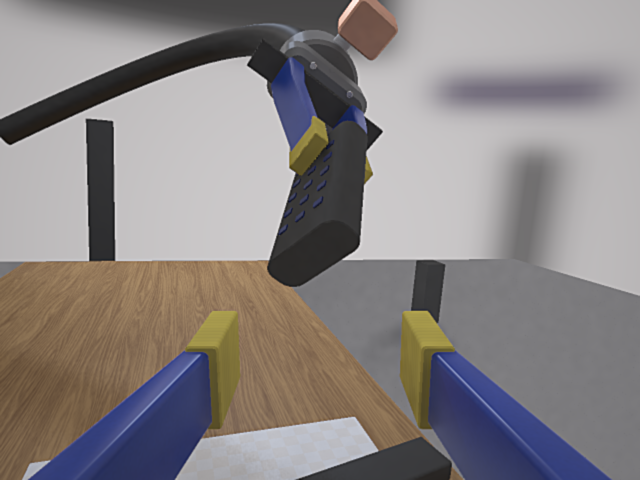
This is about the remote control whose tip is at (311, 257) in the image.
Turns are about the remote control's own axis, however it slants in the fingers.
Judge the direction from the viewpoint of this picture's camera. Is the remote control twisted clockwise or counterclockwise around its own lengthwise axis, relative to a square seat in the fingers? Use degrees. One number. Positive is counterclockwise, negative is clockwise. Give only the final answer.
-6
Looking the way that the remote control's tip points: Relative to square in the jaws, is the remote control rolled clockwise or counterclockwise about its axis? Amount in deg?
counterclockwise, 6°
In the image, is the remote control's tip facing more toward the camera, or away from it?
toward
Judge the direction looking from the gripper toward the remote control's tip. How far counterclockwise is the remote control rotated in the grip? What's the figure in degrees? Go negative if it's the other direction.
6
